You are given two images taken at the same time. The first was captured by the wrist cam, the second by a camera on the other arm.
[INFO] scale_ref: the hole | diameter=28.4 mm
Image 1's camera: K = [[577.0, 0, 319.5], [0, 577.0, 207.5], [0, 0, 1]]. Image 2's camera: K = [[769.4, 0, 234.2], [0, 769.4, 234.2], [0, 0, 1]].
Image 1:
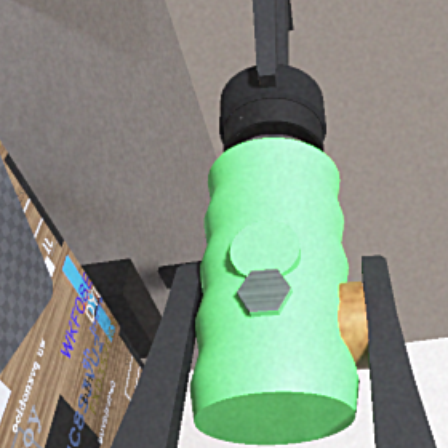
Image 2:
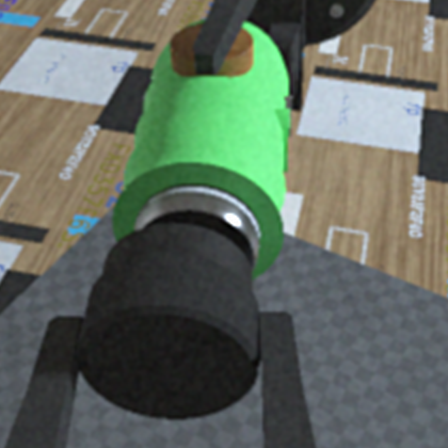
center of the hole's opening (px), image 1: [274, 155]
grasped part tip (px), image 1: [274, 165]
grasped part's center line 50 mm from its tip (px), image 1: [275, 315]
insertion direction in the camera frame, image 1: [-0.07, -0.80, 0.59]
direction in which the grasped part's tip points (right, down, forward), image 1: [-0.05, -0.79, 0.62]
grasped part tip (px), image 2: [194, 255]
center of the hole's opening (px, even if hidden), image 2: [178, 277]
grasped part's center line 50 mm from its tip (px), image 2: [214, 124]
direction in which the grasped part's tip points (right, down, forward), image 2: [-0.07, 0.67, -0.74]
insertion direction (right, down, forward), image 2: [-0.03, 0.68, -0.73]
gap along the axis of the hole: 6.3 mm
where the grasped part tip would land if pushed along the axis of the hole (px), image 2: [191, 277]
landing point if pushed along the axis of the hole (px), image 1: [273, 149]
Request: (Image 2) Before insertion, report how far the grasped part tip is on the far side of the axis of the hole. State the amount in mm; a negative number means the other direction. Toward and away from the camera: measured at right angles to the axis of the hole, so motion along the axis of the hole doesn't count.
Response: -0.6
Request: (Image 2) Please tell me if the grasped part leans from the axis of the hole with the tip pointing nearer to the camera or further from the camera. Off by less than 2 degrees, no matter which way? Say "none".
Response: none
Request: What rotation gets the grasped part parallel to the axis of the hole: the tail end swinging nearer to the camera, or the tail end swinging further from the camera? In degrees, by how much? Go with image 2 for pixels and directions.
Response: nearer, 0.7 degrees
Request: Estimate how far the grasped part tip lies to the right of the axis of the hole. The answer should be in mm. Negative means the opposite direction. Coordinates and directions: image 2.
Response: 2.8
